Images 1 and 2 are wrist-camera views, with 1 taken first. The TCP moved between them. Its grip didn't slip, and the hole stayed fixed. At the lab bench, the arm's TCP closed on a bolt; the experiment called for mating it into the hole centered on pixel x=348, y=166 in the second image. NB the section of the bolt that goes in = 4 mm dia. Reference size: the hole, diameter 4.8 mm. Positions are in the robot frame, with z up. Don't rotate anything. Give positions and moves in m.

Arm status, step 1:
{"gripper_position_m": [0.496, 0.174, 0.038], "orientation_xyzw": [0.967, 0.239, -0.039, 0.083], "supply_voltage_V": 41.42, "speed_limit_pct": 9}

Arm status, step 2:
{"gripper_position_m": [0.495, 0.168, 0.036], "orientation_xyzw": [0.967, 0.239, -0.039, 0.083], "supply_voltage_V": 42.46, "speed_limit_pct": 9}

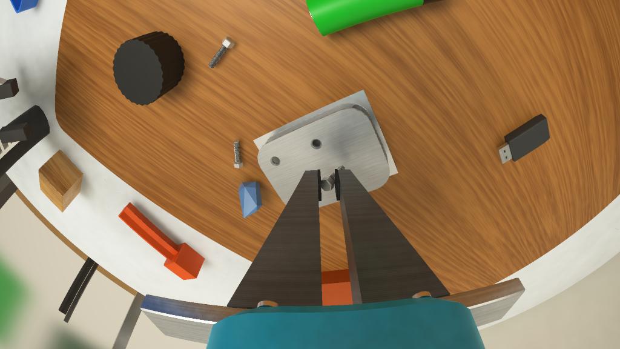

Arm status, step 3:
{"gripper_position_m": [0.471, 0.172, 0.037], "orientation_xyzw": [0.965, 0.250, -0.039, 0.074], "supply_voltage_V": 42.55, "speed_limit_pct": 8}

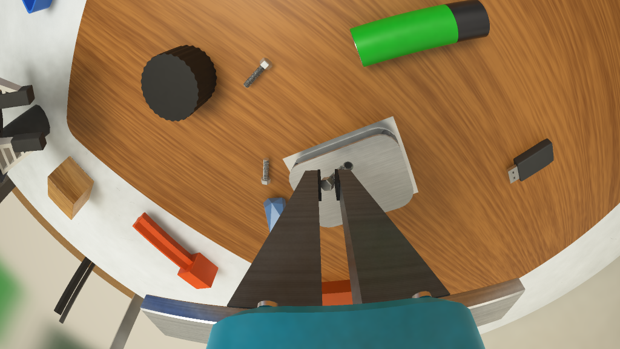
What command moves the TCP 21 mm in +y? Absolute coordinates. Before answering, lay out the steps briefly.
Now at [0.471, 0.172, 0.037]
Move by [0.000, 0.021, 0.000]
x: 0.471 + 0.000 = 0.471
y: 0.172 + 0.021 = 0.193
z: 0.037 + 0.000 = 0.037
Final answer: [0.471, 0.193, 0.037]
